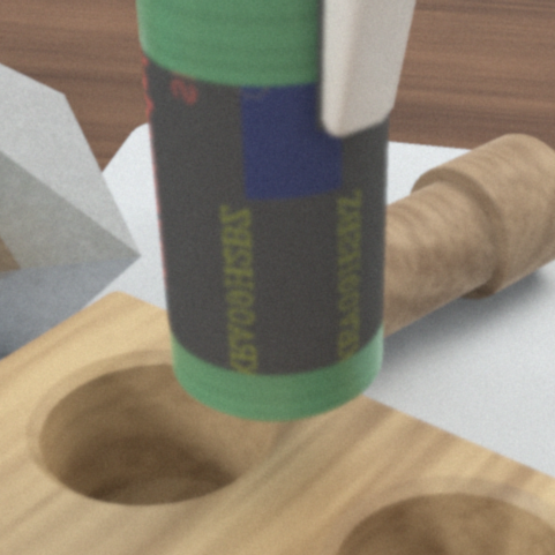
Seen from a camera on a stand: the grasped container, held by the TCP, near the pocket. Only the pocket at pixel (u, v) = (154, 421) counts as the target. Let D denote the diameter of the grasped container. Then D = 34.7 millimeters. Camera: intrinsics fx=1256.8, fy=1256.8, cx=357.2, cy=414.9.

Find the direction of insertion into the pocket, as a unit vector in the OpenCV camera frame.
[-0.02, 0.79, 0.62]

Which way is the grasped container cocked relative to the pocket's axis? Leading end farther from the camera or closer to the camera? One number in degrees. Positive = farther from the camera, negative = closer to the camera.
1

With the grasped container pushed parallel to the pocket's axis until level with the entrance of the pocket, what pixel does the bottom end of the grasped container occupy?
(279, 426)

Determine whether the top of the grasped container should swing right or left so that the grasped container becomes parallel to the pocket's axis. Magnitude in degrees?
right, 1 deg

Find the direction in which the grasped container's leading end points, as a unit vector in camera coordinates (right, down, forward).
[-0.01, 0.78, 0.62]

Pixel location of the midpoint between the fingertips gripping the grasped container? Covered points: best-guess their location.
(262, 78)

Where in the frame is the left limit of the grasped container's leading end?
(185, 370)

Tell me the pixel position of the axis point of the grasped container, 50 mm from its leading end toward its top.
(267, 80)

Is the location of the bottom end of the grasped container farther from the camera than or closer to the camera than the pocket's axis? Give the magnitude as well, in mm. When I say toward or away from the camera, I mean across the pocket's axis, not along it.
closer, 3.5 mm

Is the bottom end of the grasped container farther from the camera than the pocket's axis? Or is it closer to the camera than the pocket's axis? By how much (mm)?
closer, 3.5 mm

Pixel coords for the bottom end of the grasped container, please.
(277, 364)
